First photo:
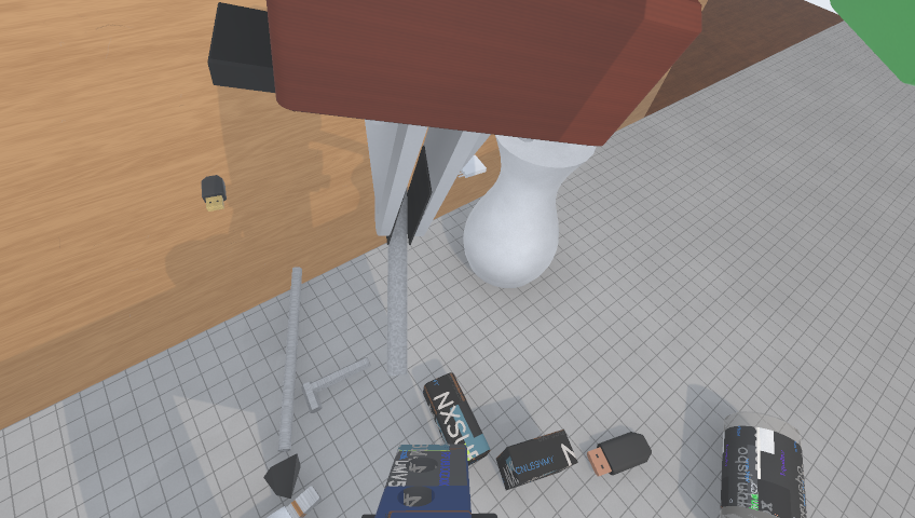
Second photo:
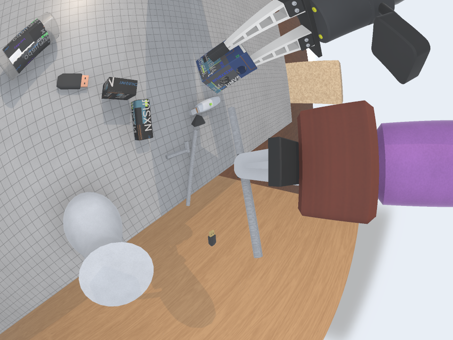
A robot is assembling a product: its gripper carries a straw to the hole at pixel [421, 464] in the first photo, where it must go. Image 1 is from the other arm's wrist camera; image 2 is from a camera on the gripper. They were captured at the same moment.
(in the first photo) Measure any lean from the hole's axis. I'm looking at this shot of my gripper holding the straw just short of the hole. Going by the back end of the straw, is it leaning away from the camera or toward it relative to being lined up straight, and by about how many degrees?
Away from the camera, 8.1°
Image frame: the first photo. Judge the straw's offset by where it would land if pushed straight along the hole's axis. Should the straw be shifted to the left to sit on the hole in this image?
No
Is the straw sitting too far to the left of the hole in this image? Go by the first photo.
Yes
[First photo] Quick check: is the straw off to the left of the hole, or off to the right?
It's off to the left.
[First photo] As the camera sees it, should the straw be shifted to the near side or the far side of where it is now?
the near side
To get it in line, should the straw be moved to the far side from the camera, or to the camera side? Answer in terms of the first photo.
To the camera side, 8.7 mm.
